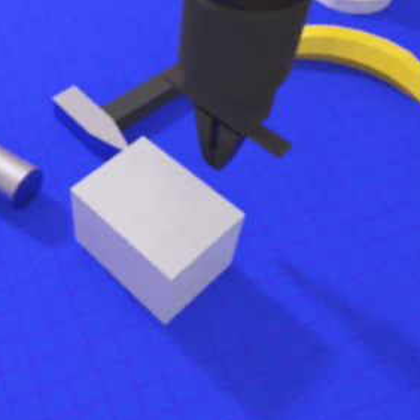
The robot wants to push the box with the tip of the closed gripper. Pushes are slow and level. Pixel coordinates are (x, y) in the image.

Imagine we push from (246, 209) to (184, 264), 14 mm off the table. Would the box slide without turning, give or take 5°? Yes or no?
No
